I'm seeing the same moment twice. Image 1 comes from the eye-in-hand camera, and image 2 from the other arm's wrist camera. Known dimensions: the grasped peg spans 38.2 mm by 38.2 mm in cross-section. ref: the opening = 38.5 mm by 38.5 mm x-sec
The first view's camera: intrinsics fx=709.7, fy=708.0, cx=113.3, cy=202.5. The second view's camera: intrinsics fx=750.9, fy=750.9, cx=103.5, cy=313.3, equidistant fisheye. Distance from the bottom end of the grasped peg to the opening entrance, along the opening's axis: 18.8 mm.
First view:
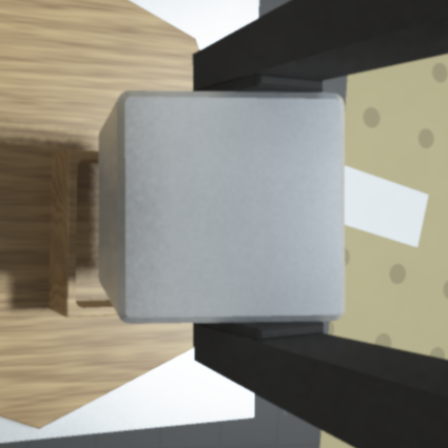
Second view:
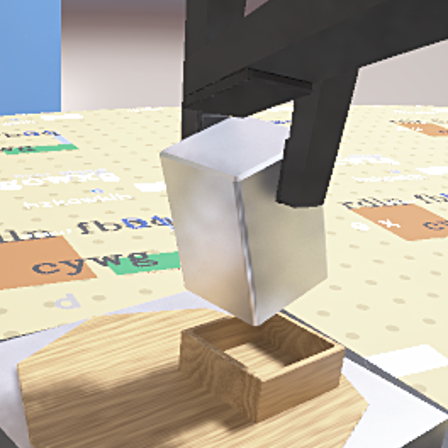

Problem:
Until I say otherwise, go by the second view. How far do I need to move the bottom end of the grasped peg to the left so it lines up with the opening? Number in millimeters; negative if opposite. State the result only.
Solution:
-4.9
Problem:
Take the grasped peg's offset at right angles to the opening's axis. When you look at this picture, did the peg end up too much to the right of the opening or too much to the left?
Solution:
left
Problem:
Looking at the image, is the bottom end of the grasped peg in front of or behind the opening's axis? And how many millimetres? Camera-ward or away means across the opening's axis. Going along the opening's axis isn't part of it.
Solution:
behind, 5.1 mm
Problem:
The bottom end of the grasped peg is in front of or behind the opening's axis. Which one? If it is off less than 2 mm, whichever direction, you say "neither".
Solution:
behind
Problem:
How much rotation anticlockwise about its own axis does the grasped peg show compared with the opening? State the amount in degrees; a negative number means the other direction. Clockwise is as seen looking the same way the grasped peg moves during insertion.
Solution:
1
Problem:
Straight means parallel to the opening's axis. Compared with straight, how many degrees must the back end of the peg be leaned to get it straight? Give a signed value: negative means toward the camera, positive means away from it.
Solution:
+12°
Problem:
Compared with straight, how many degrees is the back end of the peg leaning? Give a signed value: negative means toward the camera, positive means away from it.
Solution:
-12°
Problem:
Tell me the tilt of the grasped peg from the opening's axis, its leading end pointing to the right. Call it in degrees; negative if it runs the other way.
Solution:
11
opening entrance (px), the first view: (145, 233)
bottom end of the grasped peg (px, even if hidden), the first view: (177, 206)
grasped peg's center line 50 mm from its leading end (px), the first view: (225, 206)
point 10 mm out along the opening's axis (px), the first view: (160, 234)
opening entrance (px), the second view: (263, 338)
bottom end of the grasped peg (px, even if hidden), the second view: (256, 284)
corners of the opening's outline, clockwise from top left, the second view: (190, 330), (264, 307), (337, 346), (262, 376)
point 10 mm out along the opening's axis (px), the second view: (266, 313)
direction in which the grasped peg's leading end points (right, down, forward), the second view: [0.21, 0.80, 0.56]
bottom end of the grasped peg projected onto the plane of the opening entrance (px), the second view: (251, 330)
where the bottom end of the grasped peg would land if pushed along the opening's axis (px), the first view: (146, 207)
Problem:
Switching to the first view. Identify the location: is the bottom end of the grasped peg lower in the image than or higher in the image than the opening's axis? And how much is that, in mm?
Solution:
higher, 7.1 mm
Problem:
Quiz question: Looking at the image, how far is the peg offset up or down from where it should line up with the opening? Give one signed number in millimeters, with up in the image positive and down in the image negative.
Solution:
+7.1 mm
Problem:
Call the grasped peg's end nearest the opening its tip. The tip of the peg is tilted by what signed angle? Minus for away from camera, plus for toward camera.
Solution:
-16°
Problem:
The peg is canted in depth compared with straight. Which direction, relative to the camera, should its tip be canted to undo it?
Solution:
Toward the camera
